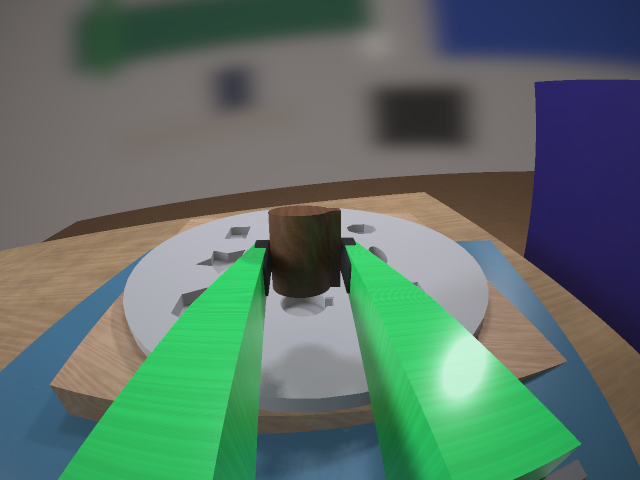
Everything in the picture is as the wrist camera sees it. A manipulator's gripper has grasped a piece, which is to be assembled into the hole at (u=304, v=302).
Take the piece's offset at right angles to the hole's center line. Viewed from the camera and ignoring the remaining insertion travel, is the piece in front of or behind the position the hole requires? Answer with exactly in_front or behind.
in_front
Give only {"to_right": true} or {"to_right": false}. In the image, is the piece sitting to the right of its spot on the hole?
{"to_right": false}
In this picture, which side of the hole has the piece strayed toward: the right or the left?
It has strayed toward the left.
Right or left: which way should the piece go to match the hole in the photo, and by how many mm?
Right, 1 mm
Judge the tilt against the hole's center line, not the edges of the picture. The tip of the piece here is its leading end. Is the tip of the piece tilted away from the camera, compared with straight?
No
